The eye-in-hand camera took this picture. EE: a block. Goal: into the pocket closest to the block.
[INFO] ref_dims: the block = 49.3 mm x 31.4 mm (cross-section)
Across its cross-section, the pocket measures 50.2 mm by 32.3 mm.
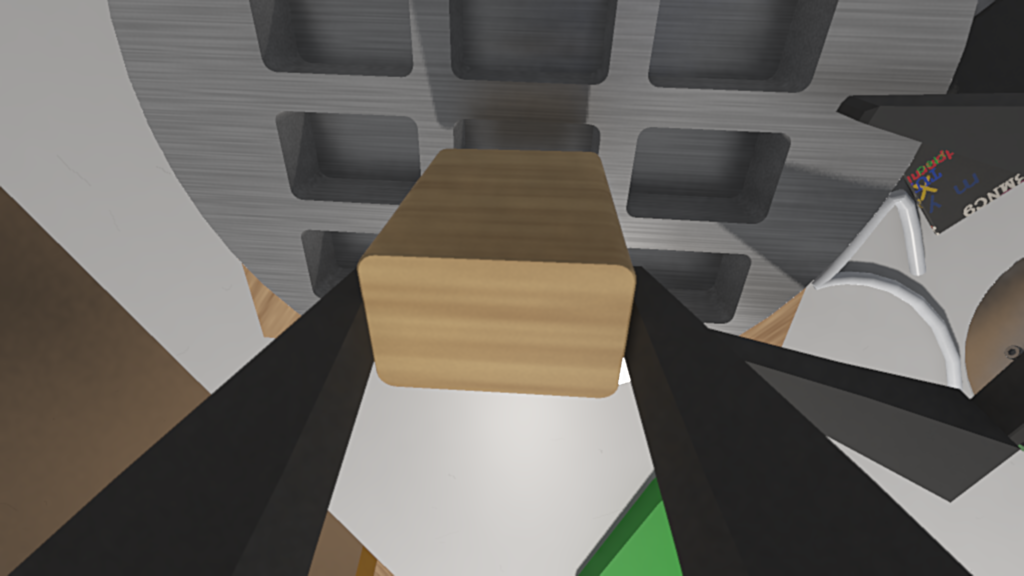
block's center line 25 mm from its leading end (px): [511, 234]

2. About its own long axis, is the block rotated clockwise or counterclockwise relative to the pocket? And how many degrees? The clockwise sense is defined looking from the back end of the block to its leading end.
1.4° counterclockwise
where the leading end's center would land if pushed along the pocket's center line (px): [521, 174]
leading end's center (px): [517, 200]

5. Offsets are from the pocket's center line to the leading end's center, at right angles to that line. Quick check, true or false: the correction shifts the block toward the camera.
True

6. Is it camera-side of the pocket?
No.
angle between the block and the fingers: 5.5°
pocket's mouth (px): [524, 168]
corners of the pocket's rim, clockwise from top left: [452, 118], [602, 124], [590, 215], [455, 208]

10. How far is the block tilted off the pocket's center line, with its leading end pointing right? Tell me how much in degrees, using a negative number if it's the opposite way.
+0.3

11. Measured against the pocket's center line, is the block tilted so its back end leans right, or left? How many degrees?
0.3° left
